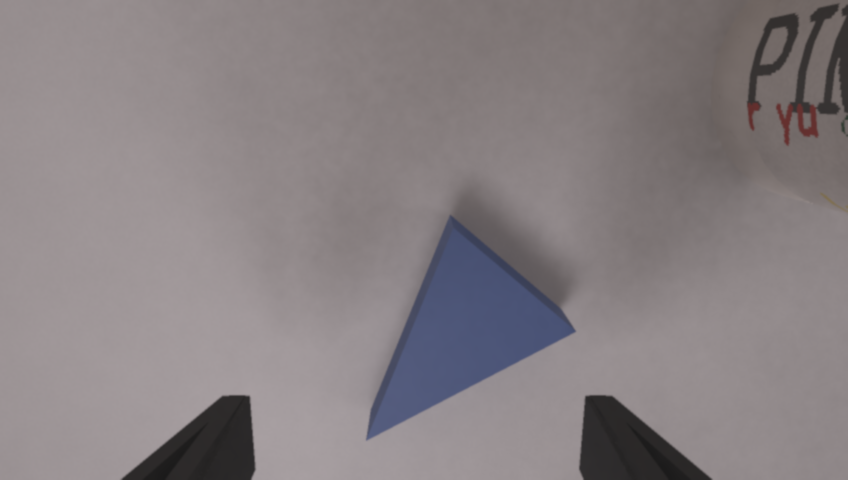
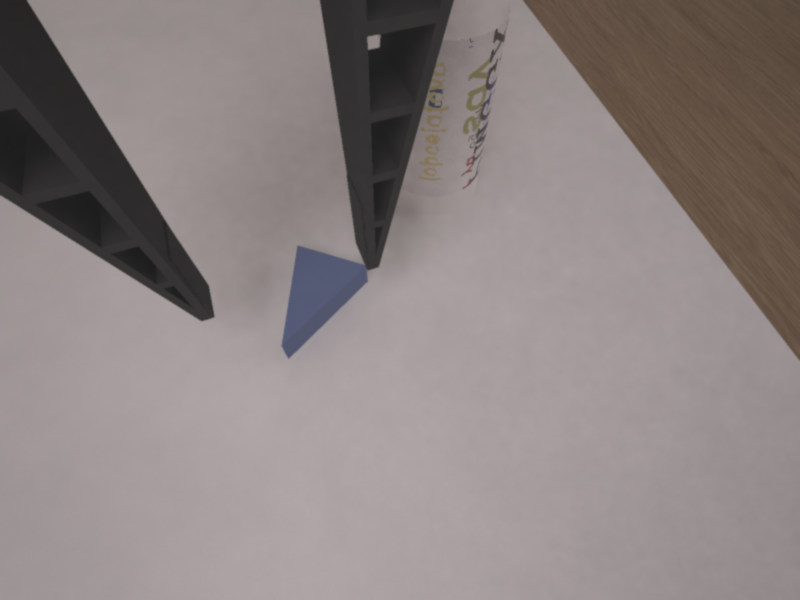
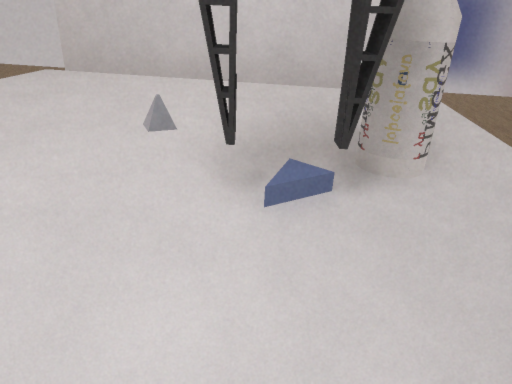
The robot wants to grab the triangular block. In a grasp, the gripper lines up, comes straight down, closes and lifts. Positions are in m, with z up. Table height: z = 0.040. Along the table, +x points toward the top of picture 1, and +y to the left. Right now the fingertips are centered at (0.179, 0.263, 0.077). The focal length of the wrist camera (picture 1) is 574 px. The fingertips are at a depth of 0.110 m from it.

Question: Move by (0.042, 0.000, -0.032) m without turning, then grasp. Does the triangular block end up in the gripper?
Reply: No.
